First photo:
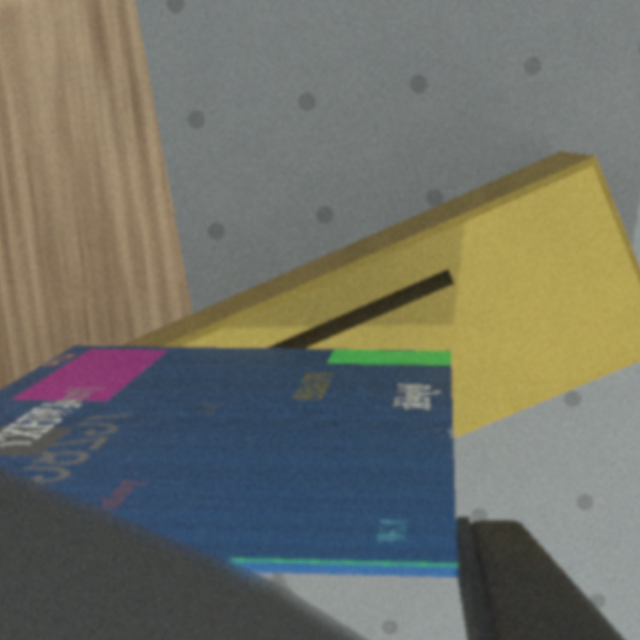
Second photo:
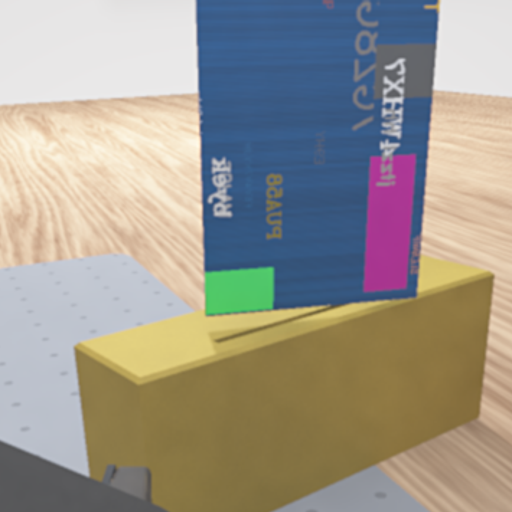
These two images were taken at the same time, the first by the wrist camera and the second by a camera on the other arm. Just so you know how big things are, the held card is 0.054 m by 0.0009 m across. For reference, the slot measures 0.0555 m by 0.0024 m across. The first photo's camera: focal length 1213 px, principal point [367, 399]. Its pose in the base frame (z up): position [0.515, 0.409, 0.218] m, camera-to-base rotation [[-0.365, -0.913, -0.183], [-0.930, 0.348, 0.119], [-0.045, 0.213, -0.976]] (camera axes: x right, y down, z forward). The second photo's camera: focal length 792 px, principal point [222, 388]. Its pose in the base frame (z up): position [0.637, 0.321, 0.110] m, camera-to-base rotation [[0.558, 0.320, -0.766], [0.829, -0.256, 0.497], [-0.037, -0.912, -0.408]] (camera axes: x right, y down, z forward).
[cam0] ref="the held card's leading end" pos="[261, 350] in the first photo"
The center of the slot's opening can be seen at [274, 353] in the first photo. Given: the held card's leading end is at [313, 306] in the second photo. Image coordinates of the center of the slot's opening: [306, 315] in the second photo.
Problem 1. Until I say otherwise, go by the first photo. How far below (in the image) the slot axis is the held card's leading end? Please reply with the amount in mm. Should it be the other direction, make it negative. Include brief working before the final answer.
Tip at [261, 350], slot at [274, 353]
Gap along the axis ≈ 2.2 mm
Pushed straight in, it lands at [263, 348]
Its miss has a component of 4.9 px up in the image
Scale that way ≈ 6.84 px/mm
Offset = 4.9 / 6.84 = 0.7 mm
Final answer: -0.7
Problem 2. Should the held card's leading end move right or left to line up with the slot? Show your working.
Tip at [261, 350], slot at [274, 353]
Gap along the axis ≈ 2.2 mm
Pushed straight in, it lands at [263, 348]
Its miss has a component of 10.8 px left
Scale that way ≈ 6.9 px/mm
Offset = 10.8 / 6.9 = 1.6 mm
Final answer: right
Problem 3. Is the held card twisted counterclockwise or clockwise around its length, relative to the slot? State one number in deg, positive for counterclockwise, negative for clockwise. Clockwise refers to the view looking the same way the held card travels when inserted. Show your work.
Across its tip, its midline runs from [84, 348] to [441, 353]
Matched to the slot, that would run from [102, 419] to [426, 279]
So it's rolled about 24° clockwise
Final answer: -24
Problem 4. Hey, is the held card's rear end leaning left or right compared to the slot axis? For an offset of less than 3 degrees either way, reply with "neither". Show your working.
Tip at [261, 350]
50 mm back along its center line: [189, 439]
If it were straight, that would be at [197, 435]
The difference has a component of 8.6 px left
At about 9.71 px/mm, that's 8.6 / 9.71 = 0.9 mm
Its rear end leans asin(0.9 / 50) = 1° that way, so its tip points right
Final answer: neither
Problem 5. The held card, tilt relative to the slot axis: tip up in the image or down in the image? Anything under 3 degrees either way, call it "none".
none
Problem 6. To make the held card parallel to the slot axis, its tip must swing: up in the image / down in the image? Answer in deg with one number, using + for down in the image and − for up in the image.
1
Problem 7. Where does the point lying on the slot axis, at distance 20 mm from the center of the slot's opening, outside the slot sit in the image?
[255, 380]
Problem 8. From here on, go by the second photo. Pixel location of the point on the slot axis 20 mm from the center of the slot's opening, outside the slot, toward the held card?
[307, 234]
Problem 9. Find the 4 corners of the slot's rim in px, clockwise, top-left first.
[212, 340], [381, 291], [388, 293], [218, 343]
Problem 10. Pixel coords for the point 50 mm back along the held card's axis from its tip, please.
[319, 89]
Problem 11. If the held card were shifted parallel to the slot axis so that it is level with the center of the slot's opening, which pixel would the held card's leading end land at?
[313, 315]
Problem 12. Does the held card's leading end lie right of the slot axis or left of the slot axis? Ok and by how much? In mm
right, 1.7 mm
